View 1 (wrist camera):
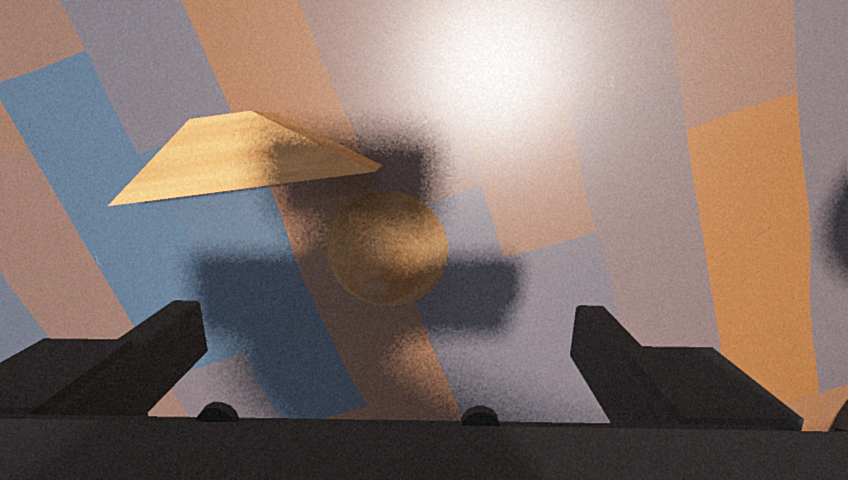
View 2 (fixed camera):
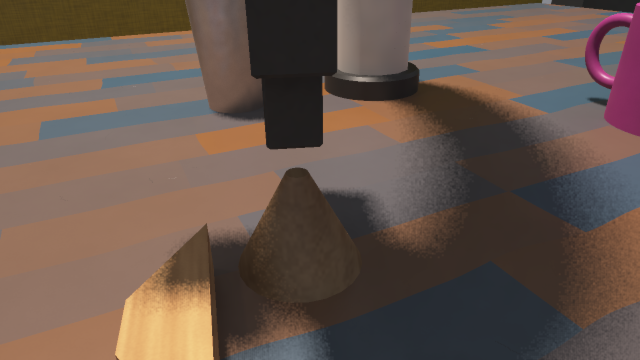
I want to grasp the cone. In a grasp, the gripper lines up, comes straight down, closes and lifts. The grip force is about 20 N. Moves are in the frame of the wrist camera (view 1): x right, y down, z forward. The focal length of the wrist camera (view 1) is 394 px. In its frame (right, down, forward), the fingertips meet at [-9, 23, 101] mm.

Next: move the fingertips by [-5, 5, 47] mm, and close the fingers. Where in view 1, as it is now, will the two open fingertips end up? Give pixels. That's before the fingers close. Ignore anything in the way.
[261, 312] and [511, 315]

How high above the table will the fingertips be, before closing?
28 mm

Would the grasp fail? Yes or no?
Yes

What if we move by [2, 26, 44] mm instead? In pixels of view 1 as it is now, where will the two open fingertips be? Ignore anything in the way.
[276, 370] and [531, 374]

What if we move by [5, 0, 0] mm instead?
[225, 325] and [591, 330]

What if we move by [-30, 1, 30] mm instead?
[165, 309] and [447, 313]

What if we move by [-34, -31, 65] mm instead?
[209, 218] and [431, 220]
